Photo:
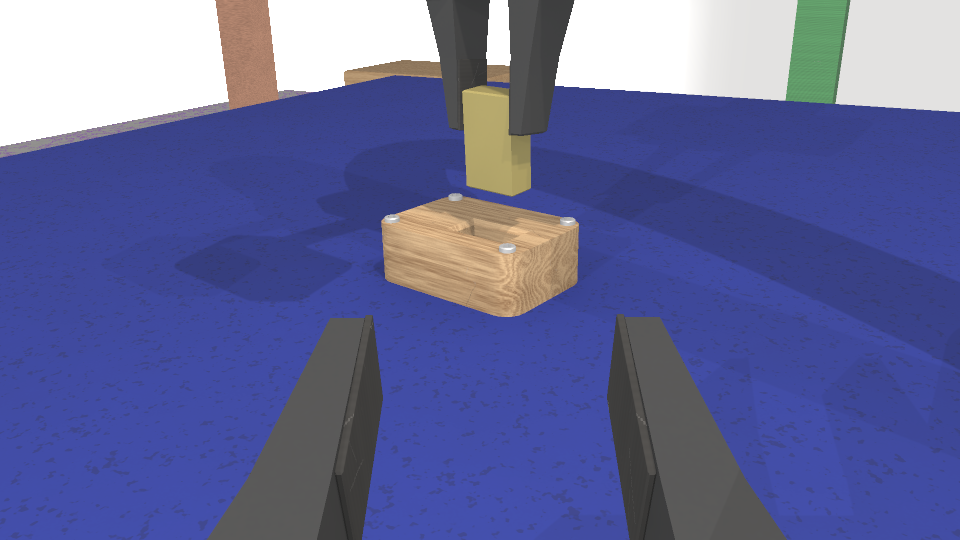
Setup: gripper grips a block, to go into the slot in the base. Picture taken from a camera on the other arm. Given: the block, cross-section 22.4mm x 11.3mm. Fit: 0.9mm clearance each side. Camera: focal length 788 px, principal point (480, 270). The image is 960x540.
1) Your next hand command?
Tilt the block's top 2.6° away from the camera, pivoting on its leading end. Move the block 4.5 mm left and 2.7 mm towards the camera. Then guide it straight in.

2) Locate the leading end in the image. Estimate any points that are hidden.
(498, 188)

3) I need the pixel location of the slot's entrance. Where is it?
(487, 230)

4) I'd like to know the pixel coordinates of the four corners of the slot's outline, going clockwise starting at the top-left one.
(452, 228), (474, 220), (522, 231), (501, 240)

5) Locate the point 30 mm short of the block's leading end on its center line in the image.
(496, 109)

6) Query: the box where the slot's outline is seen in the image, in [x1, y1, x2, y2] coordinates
[452, 220, 522, 240]

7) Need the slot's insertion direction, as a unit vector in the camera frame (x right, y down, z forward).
[0.02, 0.93, 0.36]

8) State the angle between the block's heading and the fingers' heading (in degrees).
8.3°

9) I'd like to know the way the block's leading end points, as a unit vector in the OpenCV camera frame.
[0.04, 0.91, 0.41]

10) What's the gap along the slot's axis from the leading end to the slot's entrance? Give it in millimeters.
15.8 mm

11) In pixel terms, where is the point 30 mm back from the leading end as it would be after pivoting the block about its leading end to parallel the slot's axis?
(497, 109)

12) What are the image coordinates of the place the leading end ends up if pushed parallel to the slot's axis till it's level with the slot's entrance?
(499, 227)
